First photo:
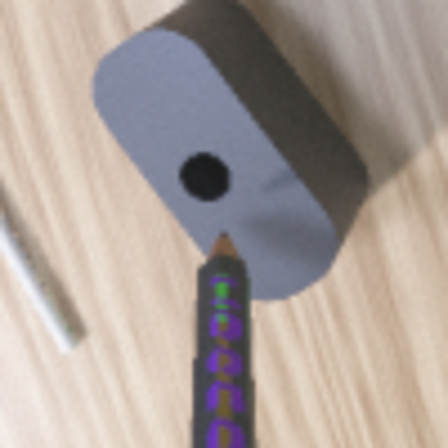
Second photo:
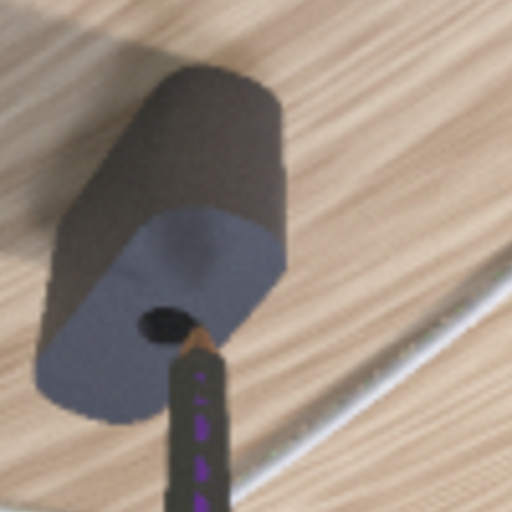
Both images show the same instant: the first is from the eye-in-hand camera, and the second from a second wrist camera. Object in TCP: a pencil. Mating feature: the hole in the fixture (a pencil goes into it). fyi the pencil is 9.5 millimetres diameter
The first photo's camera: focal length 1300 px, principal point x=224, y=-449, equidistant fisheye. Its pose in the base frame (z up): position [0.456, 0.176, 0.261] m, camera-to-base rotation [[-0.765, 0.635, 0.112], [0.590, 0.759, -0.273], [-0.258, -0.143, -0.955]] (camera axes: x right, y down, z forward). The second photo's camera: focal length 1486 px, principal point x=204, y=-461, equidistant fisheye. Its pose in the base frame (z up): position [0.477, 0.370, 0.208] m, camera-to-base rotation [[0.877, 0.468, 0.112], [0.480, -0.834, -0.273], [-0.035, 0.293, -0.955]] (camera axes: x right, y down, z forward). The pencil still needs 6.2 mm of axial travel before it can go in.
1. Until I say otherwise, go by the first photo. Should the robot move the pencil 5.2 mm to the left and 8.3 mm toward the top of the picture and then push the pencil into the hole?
Not yet. Swing the pencil's back end 15° to the left and 9° toward the top of the picture, pivoting on its leading end. Then make that move, and push it straight in.
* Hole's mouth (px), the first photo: x=205, y=177
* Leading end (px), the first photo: x=224, y=232
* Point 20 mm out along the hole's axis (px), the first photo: x=173, y=212
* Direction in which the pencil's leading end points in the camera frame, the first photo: [0.00, 0.00, 1.00]
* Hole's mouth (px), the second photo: x=167, y=327
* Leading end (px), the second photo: x=199, y=322
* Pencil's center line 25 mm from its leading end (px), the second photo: x=199, y=407
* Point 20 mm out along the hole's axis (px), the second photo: x=160, y=418
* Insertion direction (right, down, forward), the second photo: [0.03, -0.29, 0.96]
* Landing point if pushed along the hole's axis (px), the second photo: x=201, y=295
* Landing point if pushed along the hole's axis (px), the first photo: x=232, y=220
